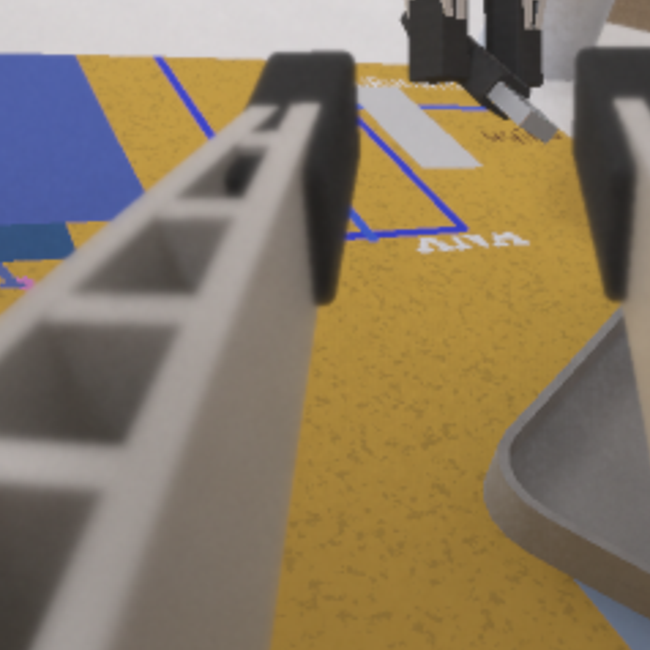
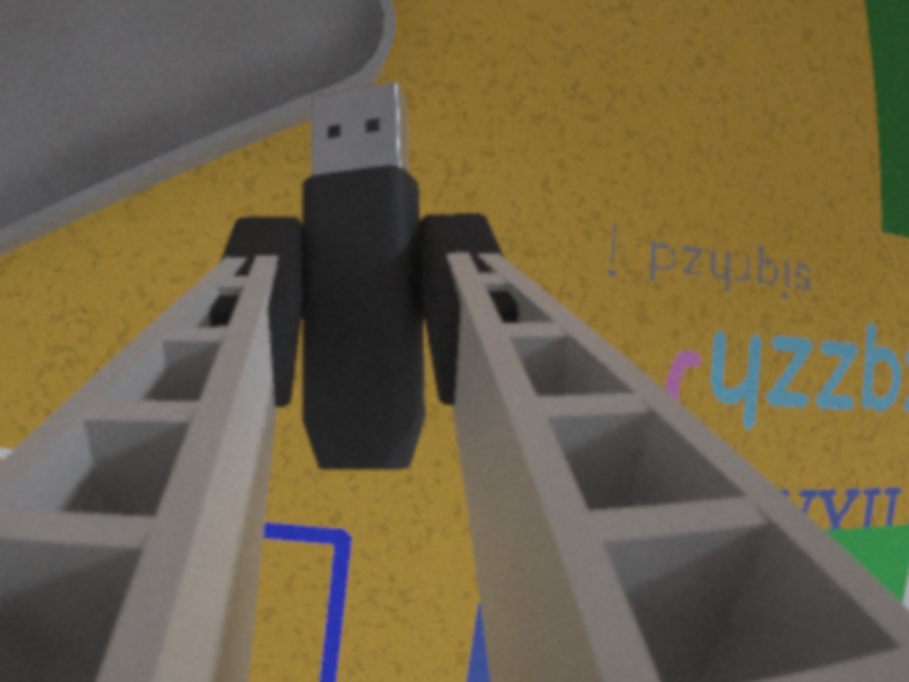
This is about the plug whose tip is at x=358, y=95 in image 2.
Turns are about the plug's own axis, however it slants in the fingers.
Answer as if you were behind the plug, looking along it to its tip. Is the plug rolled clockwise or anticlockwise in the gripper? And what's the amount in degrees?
anticlockwise, 20°

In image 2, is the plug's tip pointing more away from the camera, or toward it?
away

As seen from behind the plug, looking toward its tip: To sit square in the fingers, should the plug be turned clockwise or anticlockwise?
clockwise

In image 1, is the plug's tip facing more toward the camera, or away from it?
toward

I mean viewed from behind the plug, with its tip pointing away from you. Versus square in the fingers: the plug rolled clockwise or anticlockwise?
anticlockwise

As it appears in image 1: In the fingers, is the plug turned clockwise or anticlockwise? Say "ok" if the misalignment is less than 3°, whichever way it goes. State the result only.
clockwise
